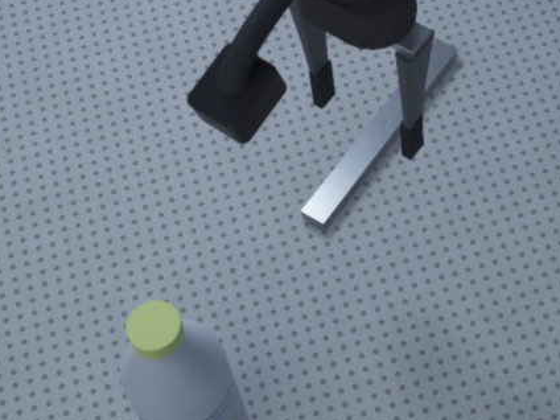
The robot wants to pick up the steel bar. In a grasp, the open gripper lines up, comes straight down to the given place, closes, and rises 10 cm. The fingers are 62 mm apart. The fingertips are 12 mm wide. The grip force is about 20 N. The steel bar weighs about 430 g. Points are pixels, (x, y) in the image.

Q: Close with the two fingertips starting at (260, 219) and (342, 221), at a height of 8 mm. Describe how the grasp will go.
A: A finger catches its edge, and pushes it aside.
